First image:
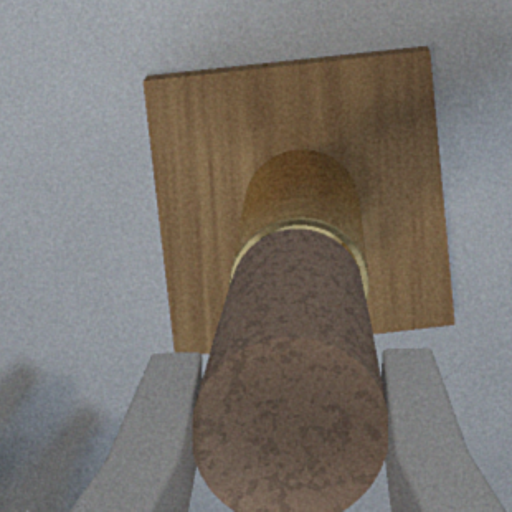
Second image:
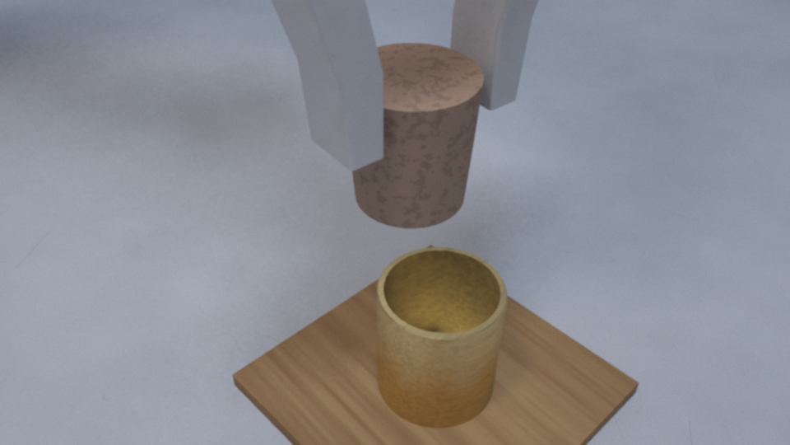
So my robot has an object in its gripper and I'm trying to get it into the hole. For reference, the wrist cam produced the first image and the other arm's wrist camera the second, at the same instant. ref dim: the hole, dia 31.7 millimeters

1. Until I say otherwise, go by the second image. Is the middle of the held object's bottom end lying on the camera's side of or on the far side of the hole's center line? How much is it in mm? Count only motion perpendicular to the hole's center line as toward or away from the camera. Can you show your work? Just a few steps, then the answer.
The second image: leading end at (409, 193), hole at (441, 289)
The first image: leading end at (296, 292), hole at (299, 286)
Let g be the gap along the axis, d the offset away from the second image's camera, and s the offset to the right in the second image
s ≈ -9.8 mm
In the second image it looks 24.3 mm out along the axis: 0.71 g + 0.7 d + 0.02 s = 24.3
In the first image it looks 1.2 mm out along the axis: 0.56 g - 0.63 d + 0.54 s = 1.2
Solving: g = 23.8 mm, d = 10.9 mm
Answer: Far side, 10.9 mm
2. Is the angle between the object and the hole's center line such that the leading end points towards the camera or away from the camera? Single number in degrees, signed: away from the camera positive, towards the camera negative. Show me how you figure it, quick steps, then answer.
Leading end at (409, 193)
30 mm back along its center line: (412, 92)
If it were straight, that would be at (412, 91)
The difference has a component of 0.5 px towards the camera
At about 2.1 px/mm, that's 0.5 / 2.1 = 0.2 mm
Its back end leans asin(0.2 / 30) = 0° that way
Answer: 0
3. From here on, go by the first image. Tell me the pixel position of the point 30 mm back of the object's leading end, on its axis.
(291, 409)
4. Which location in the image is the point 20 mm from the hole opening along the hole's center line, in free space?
(297, 345)
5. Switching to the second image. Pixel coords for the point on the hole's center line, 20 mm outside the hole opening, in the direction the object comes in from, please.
(446, 232)
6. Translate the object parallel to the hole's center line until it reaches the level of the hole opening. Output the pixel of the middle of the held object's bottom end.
(407, 260)
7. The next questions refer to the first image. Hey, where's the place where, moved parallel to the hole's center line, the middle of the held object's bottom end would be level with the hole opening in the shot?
(299, 229)
